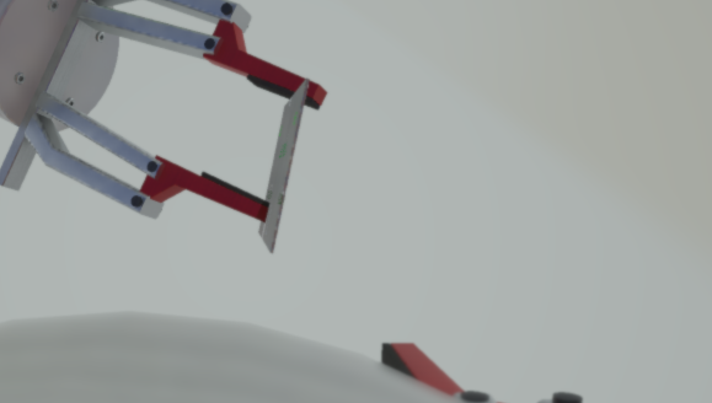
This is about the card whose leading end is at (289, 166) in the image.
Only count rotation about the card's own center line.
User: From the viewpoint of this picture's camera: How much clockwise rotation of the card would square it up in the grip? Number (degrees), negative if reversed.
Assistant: 13.9
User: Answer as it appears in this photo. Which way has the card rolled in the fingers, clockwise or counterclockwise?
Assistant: Counterclockwise
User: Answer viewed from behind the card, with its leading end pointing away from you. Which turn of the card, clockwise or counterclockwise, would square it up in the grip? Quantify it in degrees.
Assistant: 13.9° counterclockwise
